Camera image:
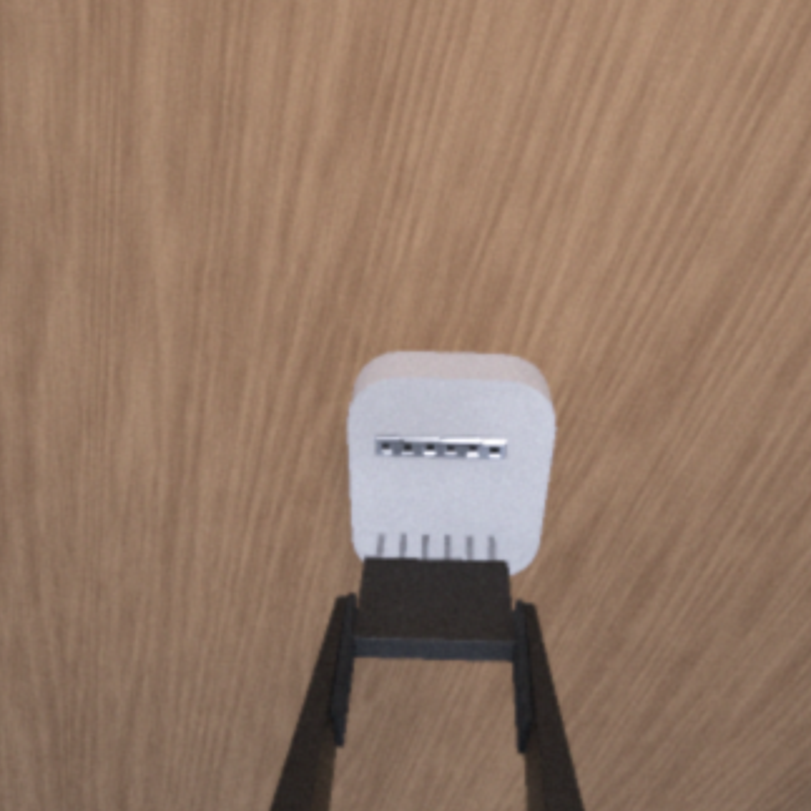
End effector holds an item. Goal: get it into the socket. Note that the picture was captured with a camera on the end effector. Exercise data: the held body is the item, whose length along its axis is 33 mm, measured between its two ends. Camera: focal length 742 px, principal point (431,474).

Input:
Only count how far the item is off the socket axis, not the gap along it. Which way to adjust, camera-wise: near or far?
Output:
Near.
